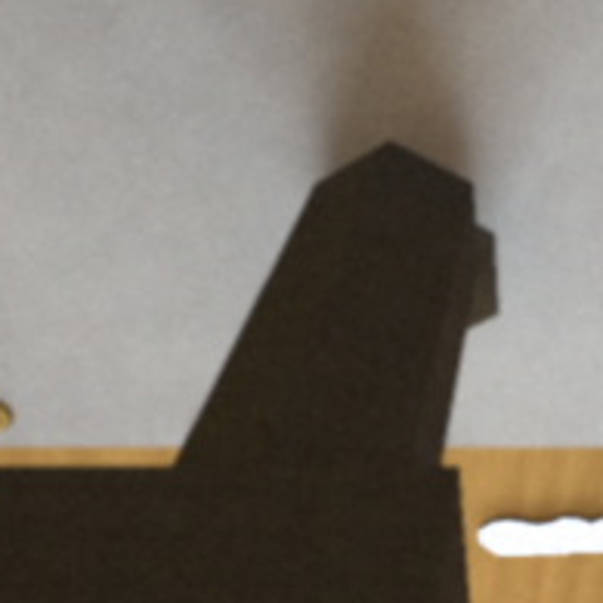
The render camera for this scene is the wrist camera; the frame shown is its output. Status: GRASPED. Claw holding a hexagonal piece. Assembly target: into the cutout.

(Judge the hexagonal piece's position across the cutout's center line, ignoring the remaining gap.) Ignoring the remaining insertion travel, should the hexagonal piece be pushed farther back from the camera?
Yes.
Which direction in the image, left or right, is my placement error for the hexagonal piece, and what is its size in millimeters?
Left, 3.9 mm
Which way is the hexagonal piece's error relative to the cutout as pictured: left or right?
Left
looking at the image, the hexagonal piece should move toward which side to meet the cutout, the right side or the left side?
the right side
